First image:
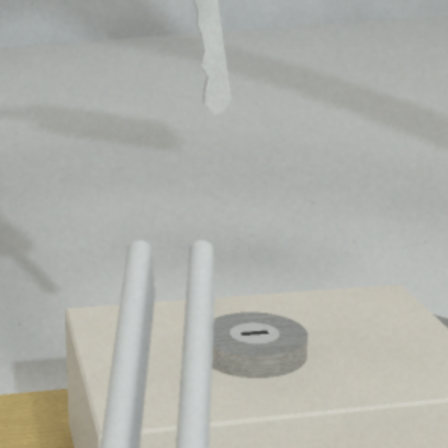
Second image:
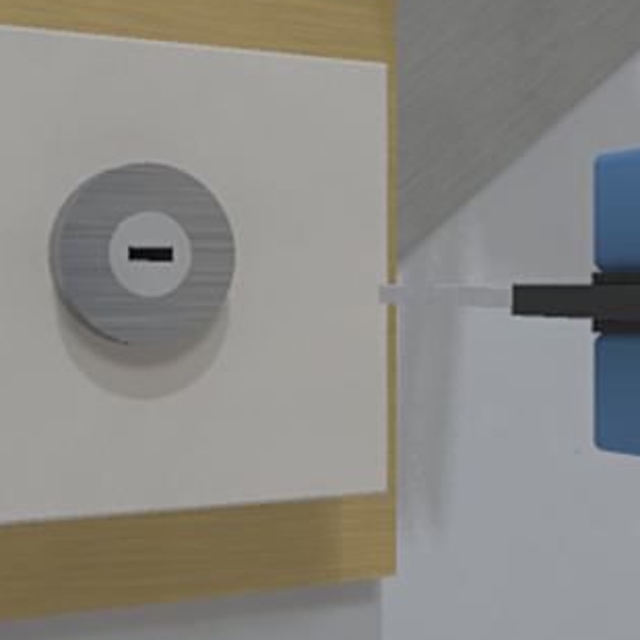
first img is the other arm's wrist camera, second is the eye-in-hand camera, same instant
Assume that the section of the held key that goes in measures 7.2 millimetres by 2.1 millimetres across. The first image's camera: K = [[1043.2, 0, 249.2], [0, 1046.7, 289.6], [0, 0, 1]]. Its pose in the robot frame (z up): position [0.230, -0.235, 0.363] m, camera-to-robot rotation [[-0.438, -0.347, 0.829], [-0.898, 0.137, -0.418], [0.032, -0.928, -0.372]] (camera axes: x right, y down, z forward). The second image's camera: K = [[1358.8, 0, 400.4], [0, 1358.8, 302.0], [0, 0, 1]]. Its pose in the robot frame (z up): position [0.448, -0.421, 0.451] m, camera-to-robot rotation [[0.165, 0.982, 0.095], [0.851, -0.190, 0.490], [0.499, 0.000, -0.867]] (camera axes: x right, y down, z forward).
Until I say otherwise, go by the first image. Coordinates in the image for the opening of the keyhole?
(254, 333)
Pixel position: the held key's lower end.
(217, 112)
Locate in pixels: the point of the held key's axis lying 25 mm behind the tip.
(203, 9)
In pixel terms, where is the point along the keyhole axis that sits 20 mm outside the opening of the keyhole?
(257, 261)
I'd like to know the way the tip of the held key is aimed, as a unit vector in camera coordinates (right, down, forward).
[0.13, 0.91, 0.39]
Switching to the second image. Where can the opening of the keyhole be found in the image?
(150, 254)
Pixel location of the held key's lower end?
(387, 293)
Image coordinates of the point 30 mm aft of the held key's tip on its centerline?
(566, 298)
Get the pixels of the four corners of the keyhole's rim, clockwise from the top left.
(127, 246), (173, 247), (173, 262), (127, 261)
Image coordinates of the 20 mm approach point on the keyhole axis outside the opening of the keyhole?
(198, 249)
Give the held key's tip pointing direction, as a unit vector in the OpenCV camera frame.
[-0.63, -0.02, 0.78]
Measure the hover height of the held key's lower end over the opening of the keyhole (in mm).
57.3 mm
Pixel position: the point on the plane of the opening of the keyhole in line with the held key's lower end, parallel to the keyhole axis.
(209, 295)
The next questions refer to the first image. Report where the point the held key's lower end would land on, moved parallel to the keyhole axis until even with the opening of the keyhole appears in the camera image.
(213, 326)
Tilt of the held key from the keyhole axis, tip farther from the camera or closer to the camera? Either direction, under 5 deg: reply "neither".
neither
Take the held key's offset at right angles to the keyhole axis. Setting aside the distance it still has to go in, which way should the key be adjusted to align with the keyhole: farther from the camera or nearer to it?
Nearer
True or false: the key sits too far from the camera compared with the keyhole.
True
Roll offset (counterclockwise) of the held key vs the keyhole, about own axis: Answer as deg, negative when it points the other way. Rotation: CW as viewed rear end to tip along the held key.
0
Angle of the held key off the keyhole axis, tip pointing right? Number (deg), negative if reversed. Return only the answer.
+9
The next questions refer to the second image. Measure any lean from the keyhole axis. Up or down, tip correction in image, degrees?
Down 2°
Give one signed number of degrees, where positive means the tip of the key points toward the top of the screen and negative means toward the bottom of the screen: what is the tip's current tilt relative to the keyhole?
2
